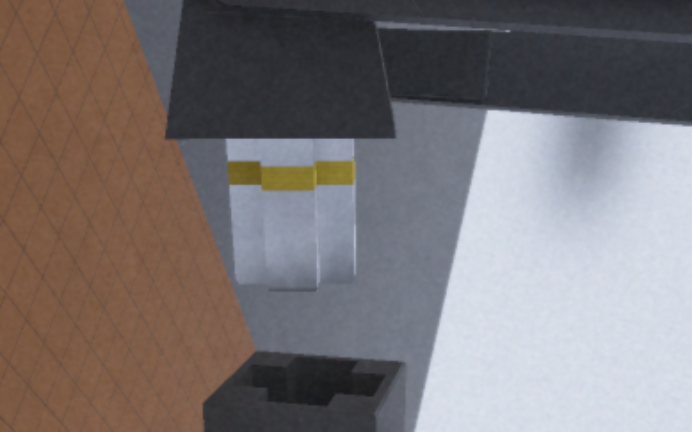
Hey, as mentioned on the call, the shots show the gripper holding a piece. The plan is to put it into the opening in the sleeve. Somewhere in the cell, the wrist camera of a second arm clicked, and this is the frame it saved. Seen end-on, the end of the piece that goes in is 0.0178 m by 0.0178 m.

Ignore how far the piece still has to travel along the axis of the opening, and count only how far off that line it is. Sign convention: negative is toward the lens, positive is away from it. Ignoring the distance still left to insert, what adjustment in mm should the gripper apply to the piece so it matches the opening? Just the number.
-16.6
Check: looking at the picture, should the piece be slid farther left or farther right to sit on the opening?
Farther right
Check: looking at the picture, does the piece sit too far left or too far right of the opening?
Too far left
